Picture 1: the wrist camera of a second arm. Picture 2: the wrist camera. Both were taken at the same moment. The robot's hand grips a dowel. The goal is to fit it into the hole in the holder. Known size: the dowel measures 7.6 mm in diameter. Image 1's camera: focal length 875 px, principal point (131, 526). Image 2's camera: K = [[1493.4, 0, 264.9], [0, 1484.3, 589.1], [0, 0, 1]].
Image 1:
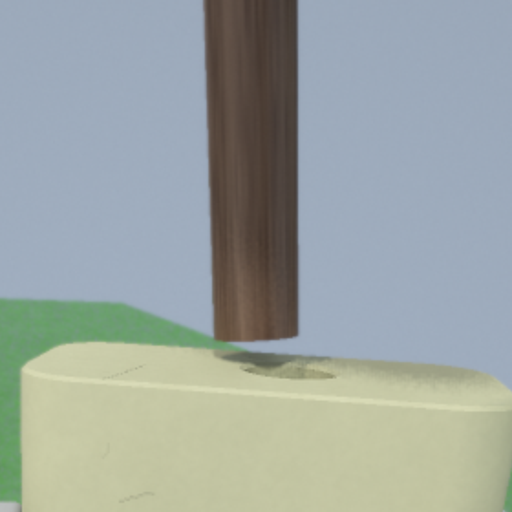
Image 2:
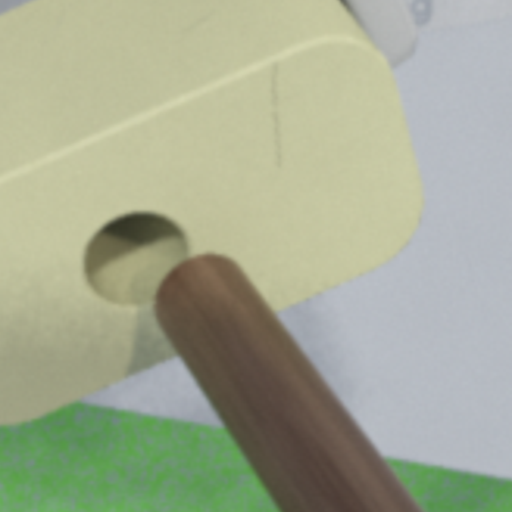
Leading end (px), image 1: (255, 337)
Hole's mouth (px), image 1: (289, 370)
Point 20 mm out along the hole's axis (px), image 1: (315, 115)
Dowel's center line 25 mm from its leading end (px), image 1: (250, 25)
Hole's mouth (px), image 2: (137, 262)
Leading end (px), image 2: (201, 298)
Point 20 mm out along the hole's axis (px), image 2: (205, 421)
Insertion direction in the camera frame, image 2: [-0.28, -0.67, 0.69]
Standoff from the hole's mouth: 2.1 mm
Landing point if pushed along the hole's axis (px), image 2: (194, 283)
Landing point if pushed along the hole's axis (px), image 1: (253, 361)
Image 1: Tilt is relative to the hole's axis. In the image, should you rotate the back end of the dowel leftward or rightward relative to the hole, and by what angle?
Rightward, 6°
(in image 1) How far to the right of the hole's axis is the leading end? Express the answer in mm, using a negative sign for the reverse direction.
-3.2
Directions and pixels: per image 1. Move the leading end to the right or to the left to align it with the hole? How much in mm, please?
Right, 3.2 mm
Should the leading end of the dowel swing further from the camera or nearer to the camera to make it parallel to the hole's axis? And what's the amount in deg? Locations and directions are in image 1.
Further, 2°
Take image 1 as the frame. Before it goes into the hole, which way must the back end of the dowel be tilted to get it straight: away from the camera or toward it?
The back end must be tilted 2° toward the camera.
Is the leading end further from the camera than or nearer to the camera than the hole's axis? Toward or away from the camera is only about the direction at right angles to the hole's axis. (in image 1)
Further
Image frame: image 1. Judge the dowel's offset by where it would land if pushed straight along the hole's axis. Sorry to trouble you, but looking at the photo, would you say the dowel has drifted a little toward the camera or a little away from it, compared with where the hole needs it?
away
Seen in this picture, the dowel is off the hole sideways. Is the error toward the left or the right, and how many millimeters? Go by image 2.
Toward the right, 3.2 mm
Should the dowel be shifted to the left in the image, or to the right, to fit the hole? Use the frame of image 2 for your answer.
It should be shifted to the left.
